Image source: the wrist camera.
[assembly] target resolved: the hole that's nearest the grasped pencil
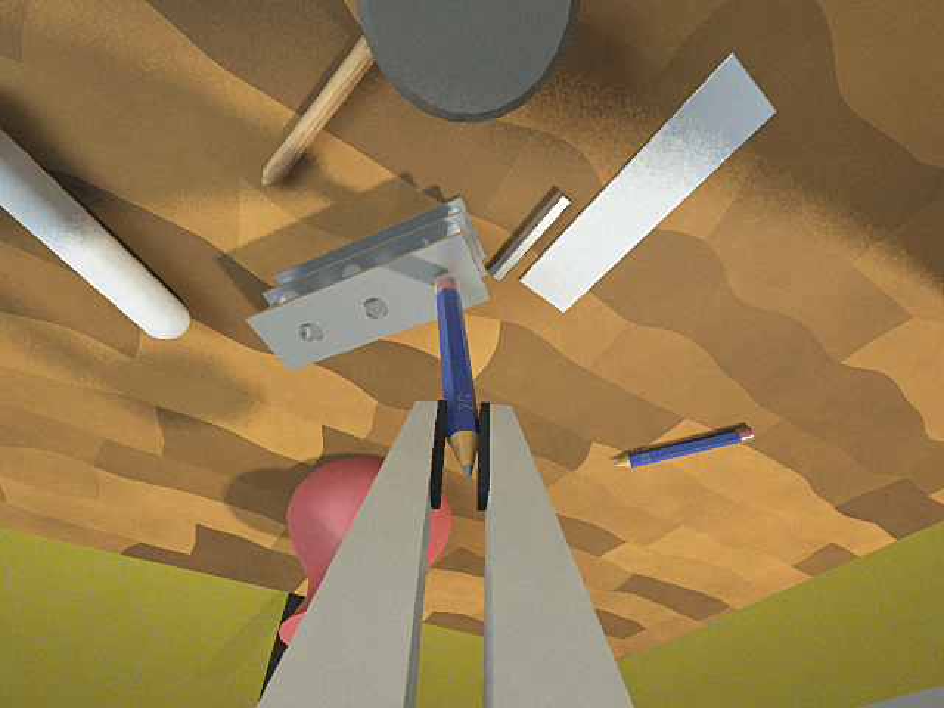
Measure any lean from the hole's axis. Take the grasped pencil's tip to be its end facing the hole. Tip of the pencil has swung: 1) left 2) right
1
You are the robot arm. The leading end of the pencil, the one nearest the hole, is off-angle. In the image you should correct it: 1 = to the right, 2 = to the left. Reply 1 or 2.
1
